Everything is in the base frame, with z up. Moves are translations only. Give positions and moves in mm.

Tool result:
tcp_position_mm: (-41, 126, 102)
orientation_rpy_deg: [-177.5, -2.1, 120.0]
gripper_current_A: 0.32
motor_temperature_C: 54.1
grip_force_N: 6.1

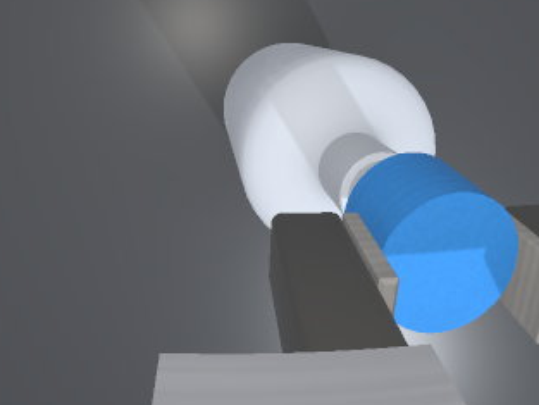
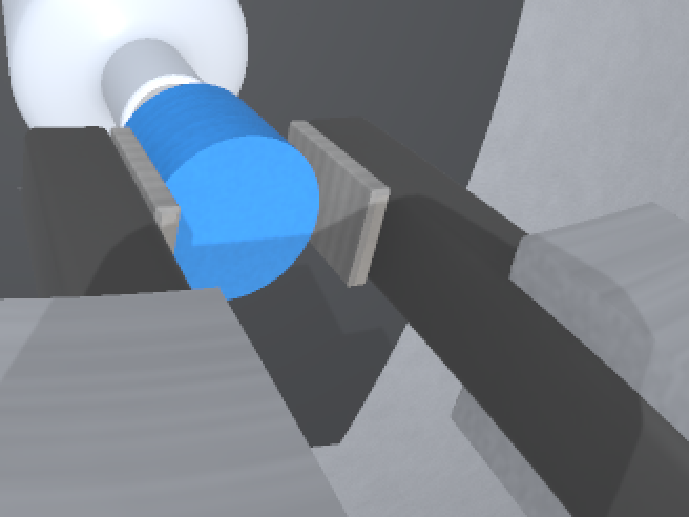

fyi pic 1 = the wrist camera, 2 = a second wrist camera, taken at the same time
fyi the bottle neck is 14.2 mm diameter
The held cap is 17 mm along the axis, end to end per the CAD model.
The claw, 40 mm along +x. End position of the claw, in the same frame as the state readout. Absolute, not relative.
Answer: (-1, 126, 102)

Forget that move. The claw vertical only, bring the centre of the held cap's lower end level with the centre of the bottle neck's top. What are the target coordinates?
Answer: (-41, 126, 92)
